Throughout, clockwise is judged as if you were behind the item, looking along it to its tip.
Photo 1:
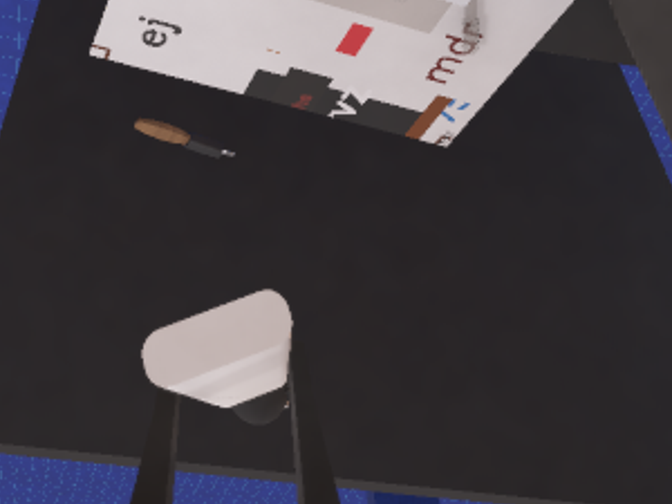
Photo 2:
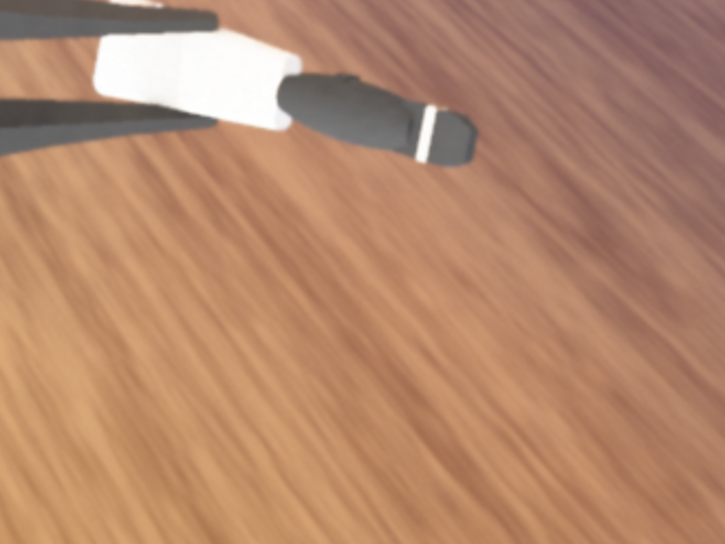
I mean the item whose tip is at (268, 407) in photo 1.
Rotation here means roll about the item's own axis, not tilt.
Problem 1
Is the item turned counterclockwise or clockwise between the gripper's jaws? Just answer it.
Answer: counterclockwise
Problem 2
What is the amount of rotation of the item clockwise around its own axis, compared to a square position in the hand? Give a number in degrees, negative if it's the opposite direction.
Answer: -18
